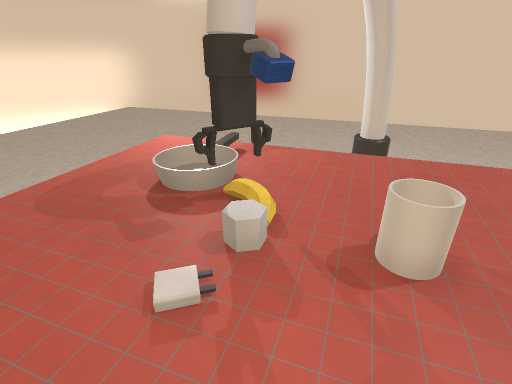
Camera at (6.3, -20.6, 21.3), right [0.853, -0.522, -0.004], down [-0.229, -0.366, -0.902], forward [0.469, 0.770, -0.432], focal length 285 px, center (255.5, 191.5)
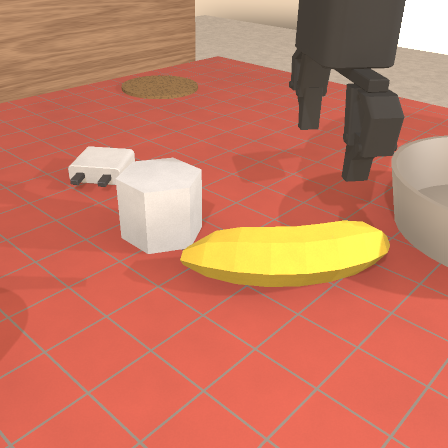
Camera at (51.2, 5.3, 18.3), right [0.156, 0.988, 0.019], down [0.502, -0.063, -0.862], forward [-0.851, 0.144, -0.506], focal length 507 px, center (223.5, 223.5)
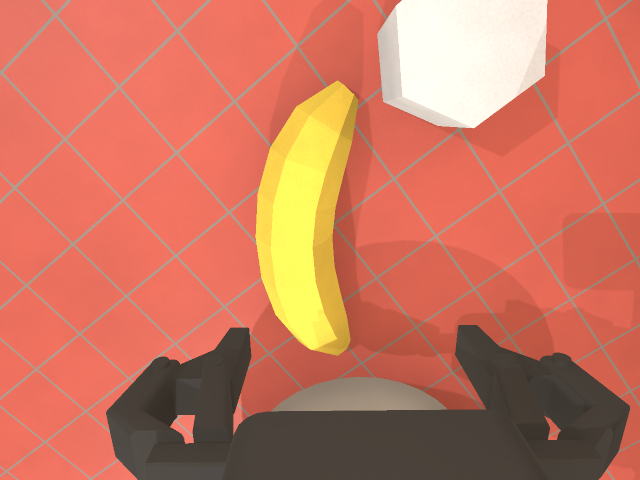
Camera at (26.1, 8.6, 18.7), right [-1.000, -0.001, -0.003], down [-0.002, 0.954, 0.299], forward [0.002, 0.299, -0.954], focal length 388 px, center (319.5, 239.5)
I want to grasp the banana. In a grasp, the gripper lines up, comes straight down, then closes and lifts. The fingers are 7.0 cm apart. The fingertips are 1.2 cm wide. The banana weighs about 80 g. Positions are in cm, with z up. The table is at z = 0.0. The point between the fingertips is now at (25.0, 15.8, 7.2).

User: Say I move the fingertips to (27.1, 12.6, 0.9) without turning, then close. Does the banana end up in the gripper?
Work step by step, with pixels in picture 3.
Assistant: Open fingertips: (223, 209) and (372, 207)
Their height above the table: 0.9 cm
Way in: clear.
The fingers overlap it by 2.1 cm from their tips.
Width at the pads: 3.6 cm
Once gripped, the pads press on it about 10° from head-on.
Weight: about 80 g
Center of mass: (305, 236), 1.5 cm horizontally from the middle of where it's gripped
The pads can hold that.
Answer: Yes

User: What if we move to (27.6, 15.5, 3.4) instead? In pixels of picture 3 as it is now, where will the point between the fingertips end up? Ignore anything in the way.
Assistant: (284, 287)

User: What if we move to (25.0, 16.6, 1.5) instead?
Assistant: (343, 292)
